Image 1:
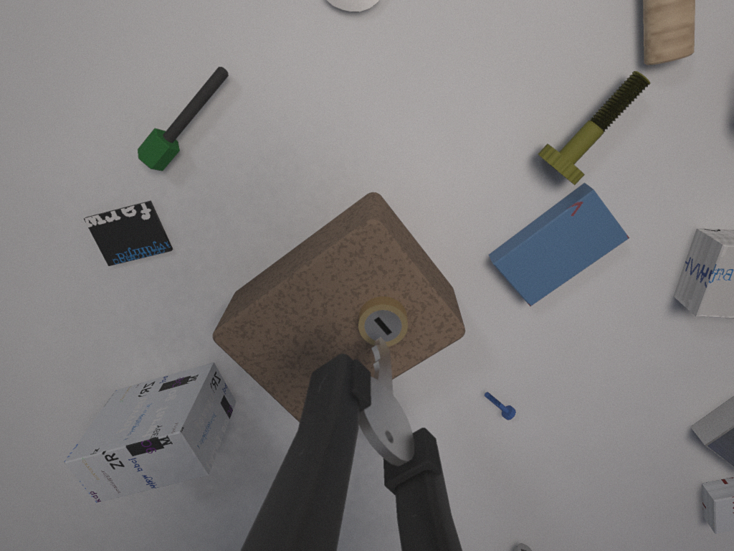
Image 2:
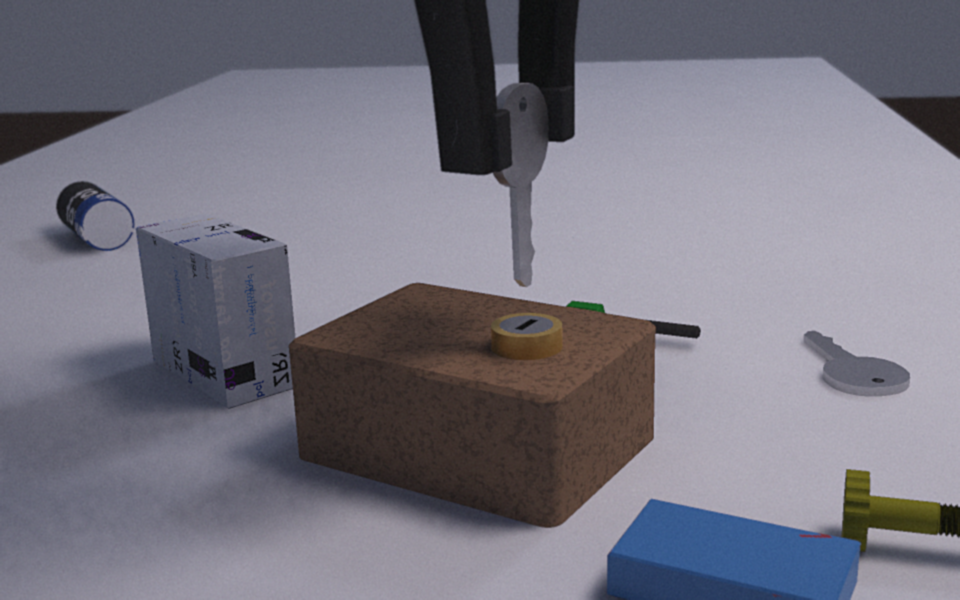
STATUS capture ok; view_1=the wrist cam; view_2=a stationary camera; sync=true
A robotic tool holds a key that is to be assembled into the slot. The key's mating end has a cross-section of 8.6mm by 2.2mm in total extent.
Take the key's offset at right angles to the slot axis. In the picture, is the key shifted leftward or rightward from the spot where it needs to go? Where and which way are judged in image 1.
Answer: It's shifted leftward.
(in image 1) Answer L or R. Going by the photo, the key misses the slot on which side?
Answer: L
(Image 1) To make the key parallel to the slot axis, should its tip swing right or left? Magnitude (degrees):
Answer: Right, 1.1°
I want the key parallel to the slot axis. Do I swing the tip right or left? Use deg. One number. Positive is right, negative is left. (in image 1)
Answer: 1.1
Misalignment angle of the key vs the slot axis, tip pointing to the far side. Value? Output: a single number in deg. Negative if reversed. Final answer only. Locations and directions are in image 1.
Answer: -1.7
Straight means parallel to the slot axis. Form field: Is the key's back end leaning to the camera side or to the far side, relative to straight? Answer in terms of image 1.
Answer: The back end leans 1.7° to the far side.
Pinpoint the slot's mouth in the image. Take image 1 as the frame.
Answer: (383, 326)
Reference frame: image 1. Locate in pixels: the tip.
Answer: (380, 340)
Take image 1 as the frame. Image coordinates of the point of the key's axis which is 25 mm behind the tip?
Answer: (382, 384)
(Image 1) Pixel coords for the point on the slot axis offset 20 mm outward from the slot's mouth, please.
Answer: (383, 355)
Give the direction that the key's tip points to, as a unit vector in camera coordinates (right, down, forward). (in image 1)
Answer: [0.00, -0.46, 0.89]
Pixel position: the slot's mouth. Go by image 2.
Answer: (526, 324)
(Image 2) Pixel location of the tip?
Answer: (525, 285)
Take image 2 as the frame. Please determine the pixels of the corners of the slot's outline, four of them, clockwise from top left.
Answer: (514, 329), (530, 319), (538, 320), (522, 330)
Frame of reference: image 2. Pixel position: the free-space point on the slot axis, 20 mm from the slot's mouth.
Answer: (524, 253)
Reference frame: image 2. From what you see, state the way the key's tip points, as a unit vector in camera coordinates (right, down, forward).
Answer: [0.06, 0.94, 0.35]
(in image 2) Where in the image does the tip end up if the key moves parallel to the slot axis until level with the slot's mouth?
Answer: (526, 323)
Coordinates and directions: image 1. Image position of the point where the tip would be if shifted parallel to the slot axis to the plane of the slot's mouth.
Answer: (380, 325)
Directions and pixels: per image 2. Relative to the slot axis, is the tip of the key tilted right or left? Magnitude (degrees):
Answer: Right, 1.1°
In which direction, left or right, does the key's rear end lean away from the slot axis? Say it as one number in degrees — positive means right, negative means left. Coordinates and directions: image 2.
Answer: -1.1
